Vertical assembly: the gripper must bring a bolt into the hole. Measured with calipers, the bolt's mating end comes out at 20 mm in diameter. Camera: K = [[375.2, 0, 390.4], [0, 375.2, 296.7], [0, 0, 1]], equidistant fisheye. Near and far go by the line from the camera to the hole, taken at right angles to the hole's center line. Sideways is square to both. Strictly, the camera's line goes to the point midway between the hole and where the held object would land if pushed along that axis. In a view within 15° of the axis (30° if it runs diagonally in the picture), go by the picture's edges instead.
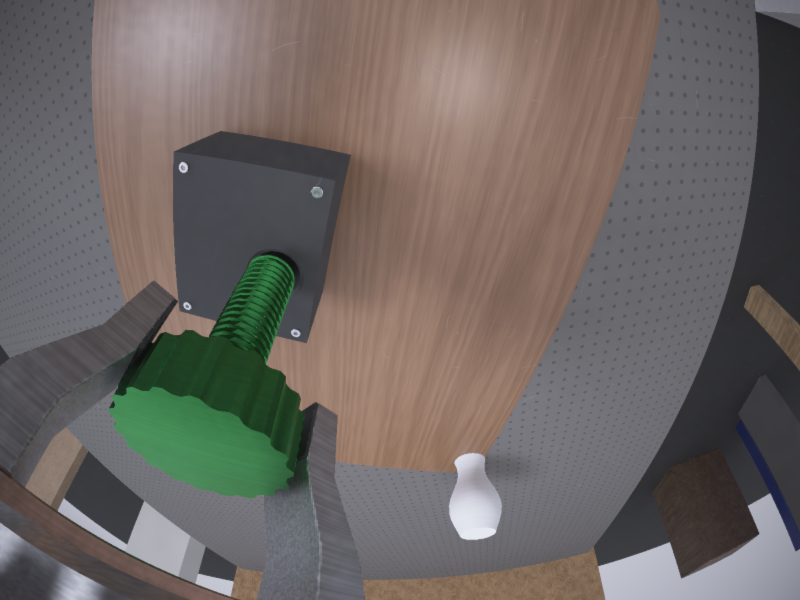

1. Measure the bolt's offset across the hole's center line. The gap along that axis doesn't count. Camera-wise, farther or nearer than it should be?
Nearer
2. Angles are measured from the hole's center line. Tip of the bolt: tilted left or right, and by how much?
Left by 2°
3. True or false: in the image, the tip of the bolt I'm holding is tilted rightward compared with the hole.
False
